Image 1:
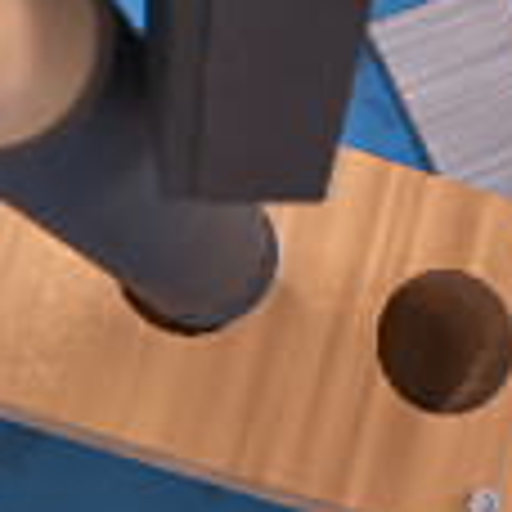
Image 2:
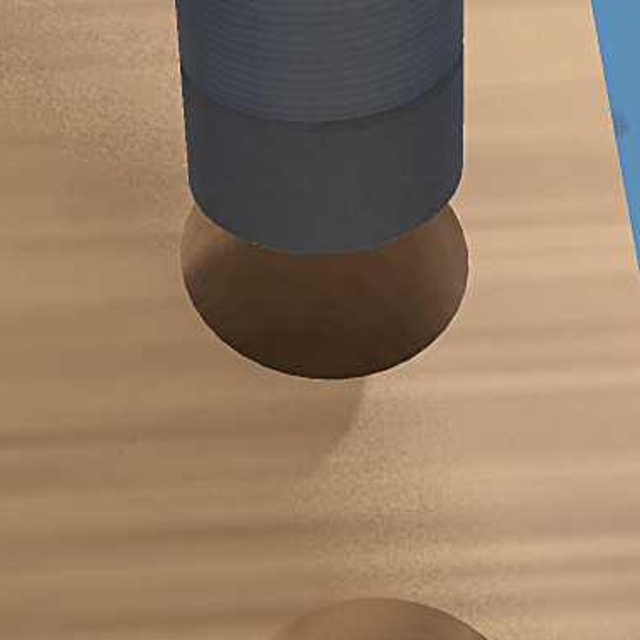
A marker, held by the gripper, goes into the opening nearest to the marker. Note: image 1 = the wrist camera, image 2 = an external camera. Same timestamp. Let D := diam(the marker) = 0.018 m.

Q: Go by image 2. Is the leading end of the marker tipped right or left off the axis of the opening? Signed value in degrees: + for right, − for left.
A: +8
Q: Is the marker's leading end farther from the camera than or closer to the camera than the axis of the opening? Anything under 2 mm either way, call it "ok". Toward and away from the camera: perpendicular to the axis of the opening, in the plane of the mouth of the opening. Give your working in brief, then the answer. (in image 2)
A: Image 2: leading end at [325, 180], opening at [324, 257]
Image 1: leading end at [208, 256], opening at [189, 261]
Let g be the gap along the axis, d the offset away from image 2's camera, and s the offset to the right in image 2
s ≈ -0.7 mm
In image 2 it looks 5.0 mm out along the axis: 0.57 g + 0.82 d = 5.0
In image 1 it looks 1.6 mm across the axis (right is positive): -1.0 d - 0.09 s = 1.6
Solving: g = 11.0 mm, d = -1.5 mm
Final answer: ok
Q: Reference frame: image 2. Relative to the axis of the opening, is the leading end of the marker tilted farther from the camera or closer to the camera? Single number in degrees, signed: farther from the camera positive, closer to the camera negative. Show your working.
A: Leading end at [325, 180]
10 mm back along its center line: [320, 52]
If it were straight, that would be at [338, 85]
The difference has a component of 36.0 px farther from the camera
At about 12.67 px/mm, that's 36.0 / 12.67 = 2.8 mm
Its tail end leans asin(2.8 / 10) = 16° that way, so its leading end points closer to the camera
Final answer: -16
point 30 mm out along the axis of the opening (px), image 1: [222, 213]
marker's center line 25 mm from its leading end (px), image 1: [165, 213]
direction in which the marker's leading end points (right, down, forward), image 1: [0.33, 0.22, 0.92]
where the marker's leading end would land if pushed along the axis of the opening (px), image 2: [311, 274]
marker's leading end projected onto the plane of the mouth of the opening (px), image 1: [197, 271]
